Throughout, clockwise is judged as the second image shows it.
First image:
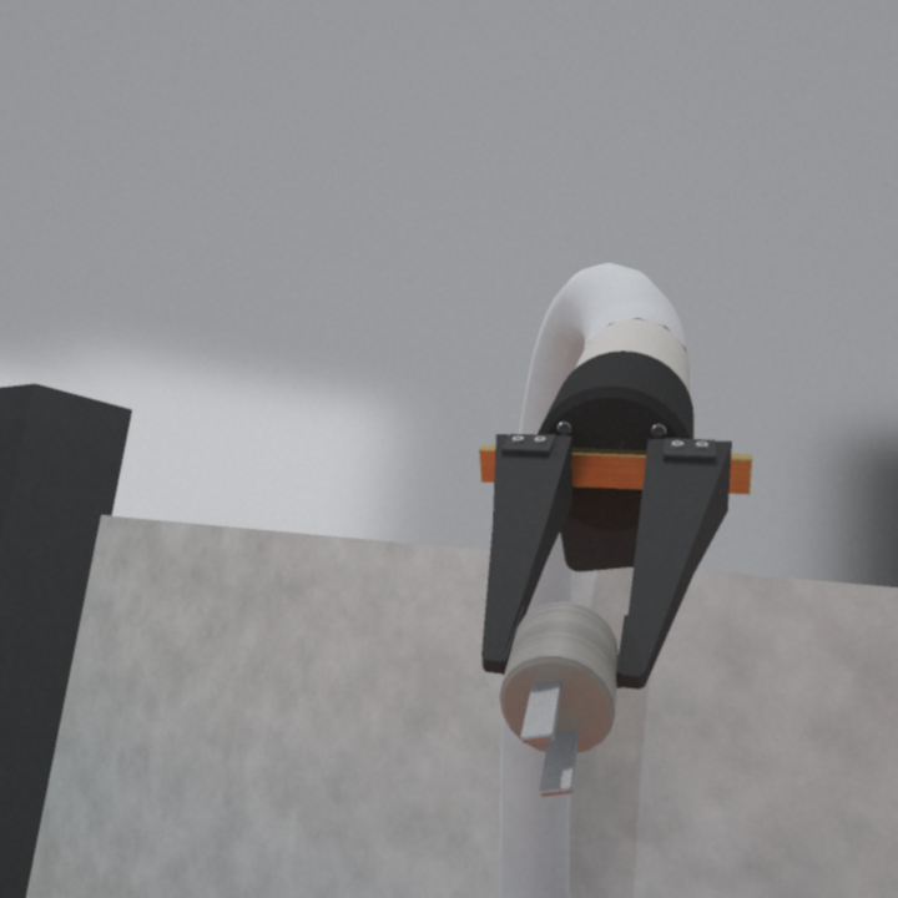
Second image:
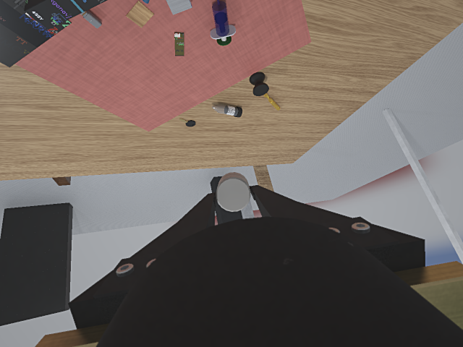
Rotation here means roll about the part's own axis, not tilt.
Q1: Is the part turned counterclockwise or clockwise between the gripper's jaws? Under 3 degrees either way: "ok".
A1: Clockwise
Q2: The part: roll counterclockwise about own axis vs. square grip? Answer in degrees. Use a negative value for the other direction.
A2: -15
